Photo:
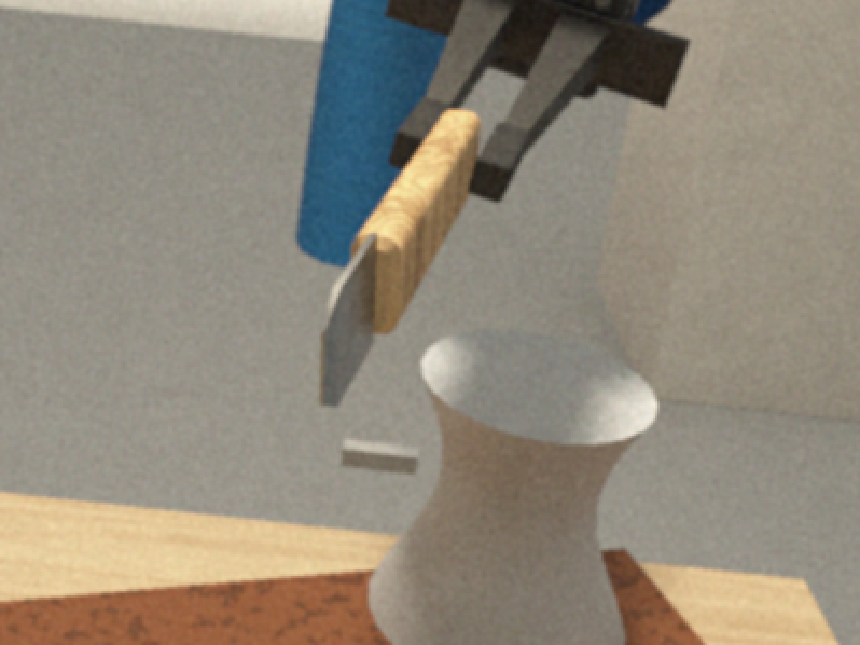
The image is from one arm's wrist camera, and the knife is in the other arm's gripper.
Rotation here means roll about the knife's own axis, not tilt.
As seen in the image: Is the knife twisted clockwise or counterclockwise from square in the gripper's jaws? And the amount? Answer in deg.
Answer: counterclockwise, 13.2°

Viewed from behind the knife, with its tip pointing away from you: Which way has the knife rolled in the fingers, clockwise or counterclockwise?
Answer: clockwise
